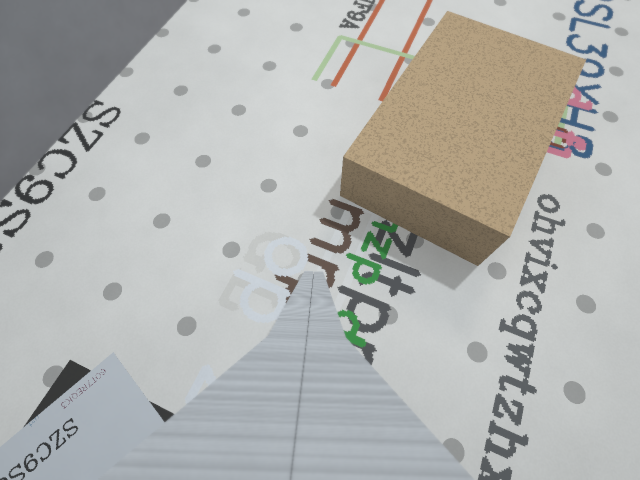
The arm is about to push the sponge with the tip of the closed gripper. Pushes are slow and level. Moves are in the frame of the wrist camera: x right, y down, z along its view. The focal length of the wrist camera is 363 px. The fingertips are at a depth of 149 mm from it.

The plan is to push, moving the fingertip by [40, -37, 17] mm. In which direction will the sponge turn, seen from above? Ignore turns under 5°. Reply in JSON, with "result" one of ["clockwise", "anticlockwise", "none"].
{"result": "none"}

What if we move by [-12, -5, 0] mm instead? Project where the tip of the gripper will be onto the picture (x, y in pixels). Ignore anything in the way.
[285, 266]
